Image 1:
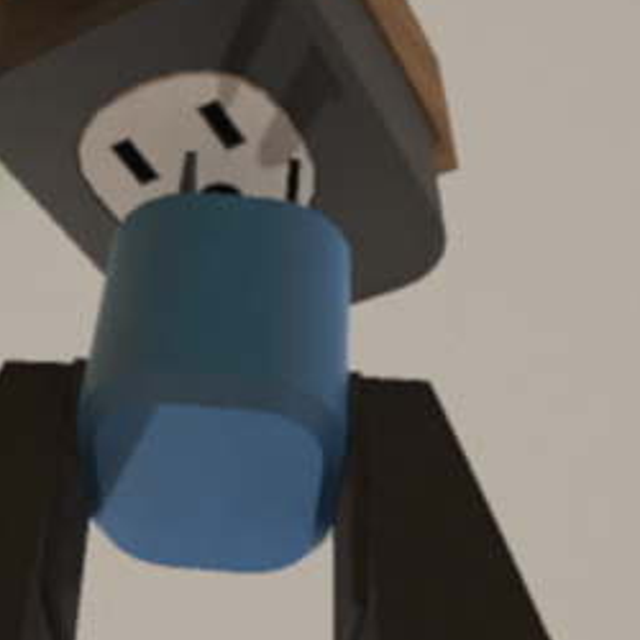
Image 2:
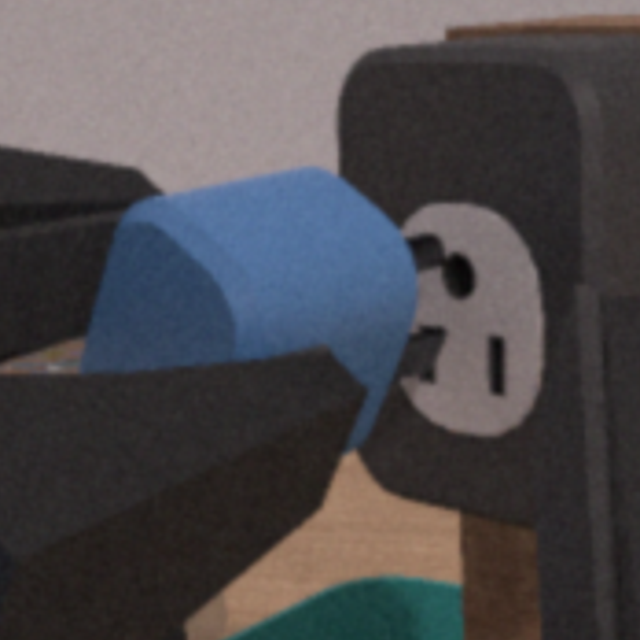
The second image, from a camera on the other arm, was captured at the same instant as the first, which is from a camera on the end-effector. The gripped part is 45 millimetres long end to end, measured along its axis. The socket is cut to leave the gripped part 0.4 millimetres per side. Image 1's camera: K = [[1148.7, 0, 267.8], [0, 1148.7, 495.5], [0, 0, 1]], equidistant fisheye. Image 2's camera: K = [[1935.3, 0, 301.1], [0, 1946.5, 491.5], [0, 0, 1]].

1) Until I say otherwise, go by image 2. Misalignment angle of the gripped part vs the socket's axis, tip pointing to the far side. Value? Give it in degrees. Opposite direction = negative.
2
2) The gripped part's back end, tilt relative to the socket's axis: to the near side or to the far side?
near side
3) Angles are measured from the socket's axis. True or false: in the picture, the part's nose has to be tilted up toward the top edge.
False
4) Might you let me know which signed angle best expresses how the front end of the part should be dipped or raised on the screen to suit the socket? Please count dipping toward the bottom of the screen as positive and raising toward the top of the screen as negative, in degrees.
+3°
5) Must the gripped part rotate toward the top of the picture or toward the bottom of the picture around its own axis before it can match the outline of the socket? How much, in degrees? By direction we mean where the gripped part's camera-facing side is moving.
up, 30°
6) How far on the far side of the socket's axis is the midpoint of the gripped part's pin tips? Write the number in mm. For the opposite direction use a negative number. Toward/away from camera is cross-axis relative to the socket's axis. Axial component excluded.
3
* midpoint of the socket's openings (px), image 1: (198, 170)
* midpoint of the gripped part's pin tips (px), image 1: (240, 201)
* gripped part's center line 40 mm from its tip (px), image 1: (212, 455)
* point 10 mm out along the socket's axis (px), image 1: (195, 223)
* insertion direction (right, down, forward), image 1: [0.00, -0.84, 0.55]
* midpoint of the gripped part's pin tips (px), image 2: (419, 287)
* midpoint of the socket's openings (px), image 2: (460, 321)
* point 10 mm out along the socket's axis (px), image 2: (405, 333)
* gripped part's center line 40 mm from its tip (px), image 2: (188, 351)
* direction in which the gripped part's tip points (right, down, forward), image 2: [0.71, -0.26, 0.65]
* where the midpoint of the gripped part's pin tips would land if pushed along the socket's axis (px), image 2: (438, 283)
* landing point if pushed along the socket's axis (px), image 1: (241, 183)
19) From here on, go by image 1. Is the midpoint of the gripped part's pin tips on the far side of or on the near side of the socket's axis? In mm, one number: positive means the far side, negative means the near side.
2
